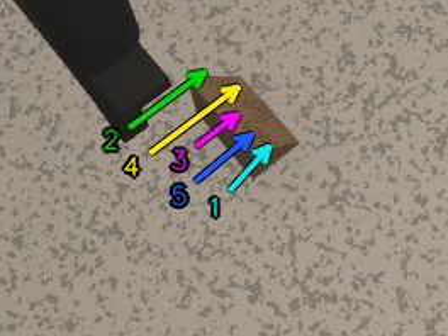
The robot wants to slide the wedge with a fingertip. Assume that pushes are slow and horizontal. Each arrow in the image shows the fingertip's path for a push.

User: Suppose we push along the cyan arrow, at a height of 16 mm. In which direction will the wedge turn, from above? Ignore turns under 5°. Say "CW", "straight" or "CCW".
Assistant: CCW
